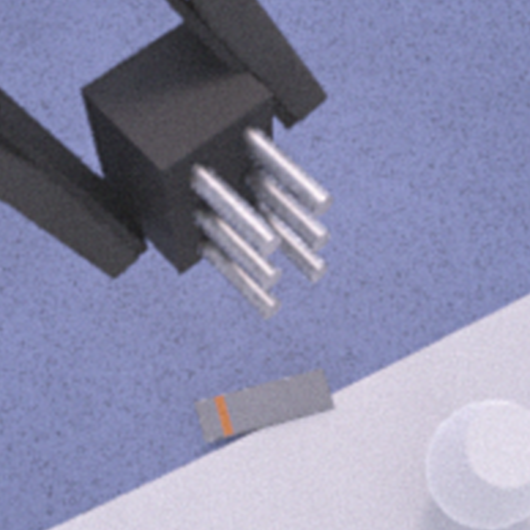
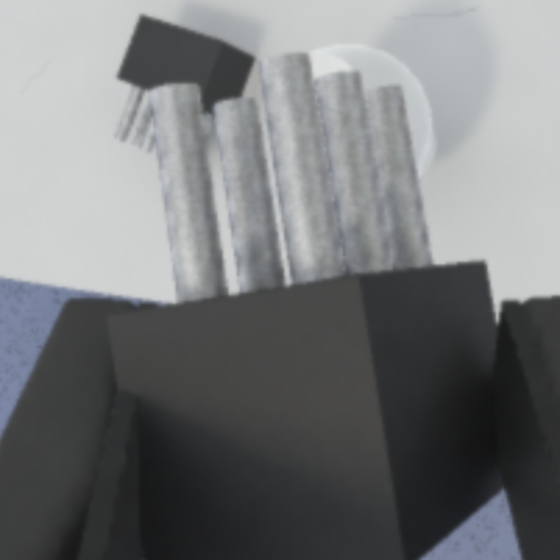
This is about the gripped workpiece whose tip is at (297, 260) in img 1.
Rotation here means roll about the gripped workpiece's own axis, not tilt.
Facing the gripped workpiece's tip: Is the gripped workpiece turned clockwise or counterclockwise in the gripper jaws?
Clockwise

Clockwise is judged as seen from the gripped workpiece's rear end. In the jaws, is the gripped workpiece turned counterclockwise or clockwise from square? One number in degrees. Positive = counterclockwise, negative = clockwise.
27

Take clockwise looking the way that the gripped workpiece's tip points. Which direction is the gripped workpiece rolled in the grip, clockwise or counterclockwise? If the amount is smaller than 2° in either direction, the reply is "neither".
Counterclockwise
